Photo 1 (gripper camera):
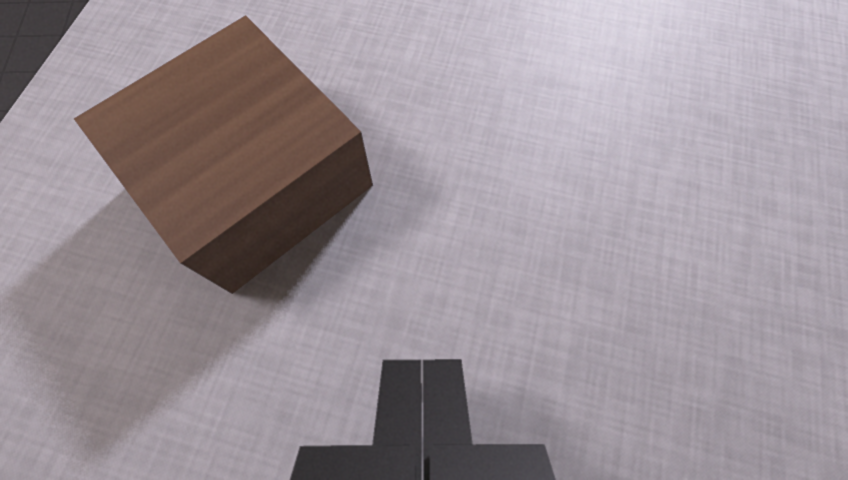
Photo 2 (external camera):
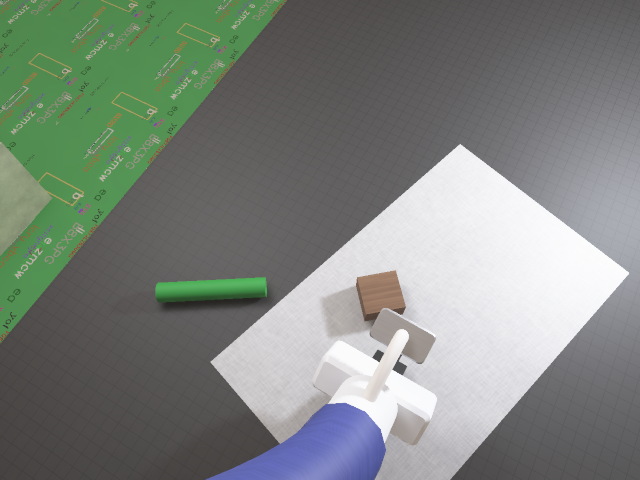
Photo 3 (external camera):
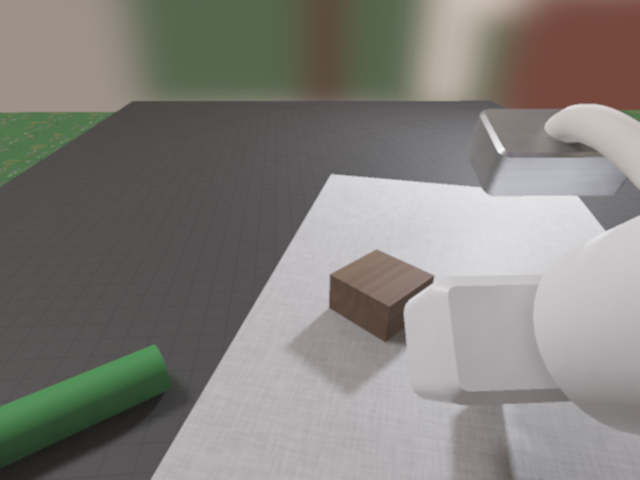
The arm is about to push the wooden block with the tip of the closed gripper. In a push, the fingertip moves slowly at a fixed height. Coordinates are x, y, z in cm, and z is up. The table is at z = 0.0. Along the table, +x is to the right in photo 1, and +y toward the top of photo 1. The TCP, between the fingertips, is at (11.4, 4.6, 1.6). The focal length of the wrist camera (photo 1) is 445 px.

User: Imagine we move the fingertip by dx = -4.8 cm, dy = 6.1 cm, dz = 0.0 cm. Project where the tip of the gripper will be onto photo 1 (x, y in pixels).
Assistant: (244, 158)

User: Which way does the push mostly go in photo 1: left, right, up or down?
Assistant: up

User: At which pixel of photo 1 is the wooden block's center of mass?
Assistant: (238, 155)

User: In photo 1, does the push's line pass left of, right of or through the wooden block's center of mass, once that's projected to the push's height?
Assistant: Through it

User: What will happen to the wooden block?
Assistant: It slides along with almost no turn.

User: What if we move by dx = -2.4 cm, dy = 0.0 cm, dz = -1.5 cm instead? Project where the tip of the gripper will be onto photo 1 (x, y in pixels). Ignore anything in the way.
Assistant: (328, 400)

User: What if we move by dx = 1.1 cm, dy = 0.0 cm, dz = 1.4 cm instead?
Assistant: (477, 398)

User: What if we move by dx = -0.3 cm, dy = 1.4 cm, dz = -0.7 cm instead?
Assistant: (411, 342)
